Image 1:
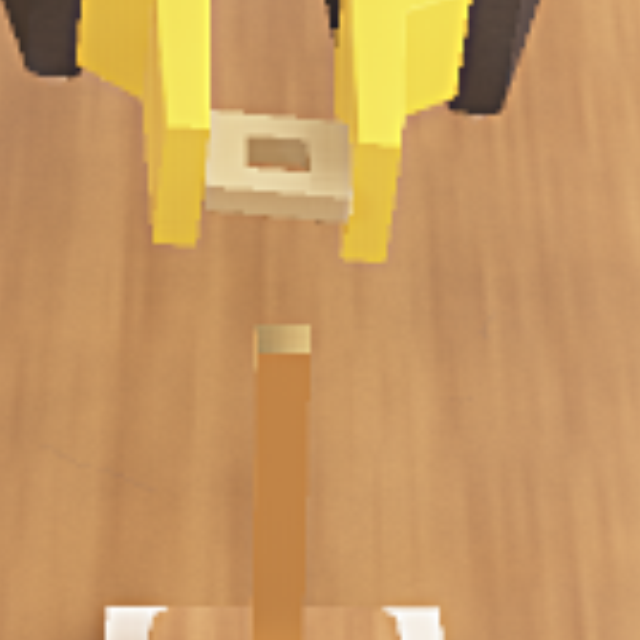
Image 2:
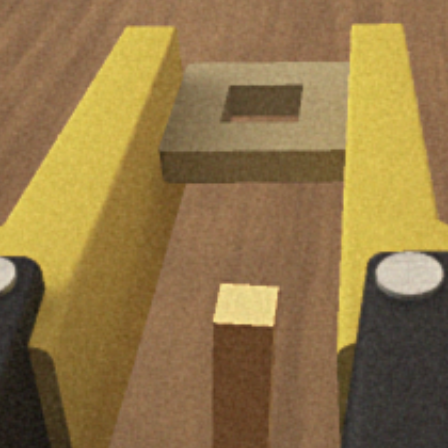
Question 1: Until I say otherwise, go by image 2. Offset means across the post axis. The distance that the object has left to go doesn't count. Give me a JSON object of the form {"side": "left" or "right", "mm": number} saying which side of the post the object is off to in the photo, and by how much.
{"side": "right", "mm": 1.5}

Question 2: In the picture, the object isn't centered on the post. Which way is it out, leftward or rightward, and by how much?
Rightward, 1.5 mm

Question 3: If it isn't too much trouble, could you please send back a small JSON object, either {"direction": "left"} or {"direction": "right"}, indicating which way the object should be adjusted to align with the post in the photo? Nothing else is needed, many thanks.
{"direction": "left"}

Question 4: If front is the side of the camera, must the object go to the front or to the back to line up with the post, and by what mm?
To the back, 0.8 mm.

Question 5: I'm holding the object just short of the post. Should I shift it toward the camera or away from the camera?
I should shift it away from the camera.

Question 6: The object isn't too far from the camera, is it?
No, it isn't.

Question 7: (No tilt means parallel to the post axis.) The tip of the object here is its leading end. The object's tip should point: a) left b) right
a

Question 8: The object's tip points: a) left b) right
b

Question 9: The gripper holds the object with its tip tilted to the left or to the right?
The tip is tilted to the right.
